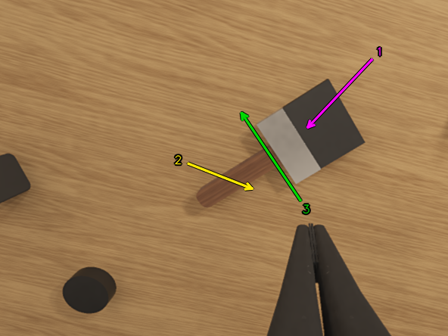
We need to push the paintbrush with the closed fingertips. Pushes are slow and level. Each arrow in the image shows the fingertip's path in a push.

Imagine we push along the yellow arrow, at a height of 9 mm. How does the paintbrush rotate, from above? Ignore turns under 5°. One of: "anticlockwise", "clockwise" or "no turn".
anticlockwise
